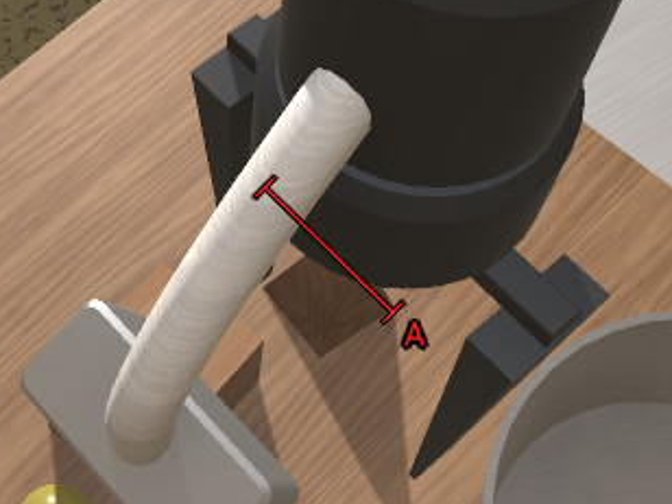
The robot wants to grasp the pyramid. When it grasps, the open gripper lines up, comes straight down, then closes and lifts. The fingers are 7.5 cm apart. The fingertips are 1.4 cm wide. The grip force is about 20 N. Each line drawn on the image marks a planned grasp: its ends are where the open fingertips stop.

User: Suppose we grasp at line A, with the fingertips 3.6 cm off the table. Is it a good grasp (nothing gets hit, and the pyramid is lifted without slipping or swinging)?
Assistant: Yes
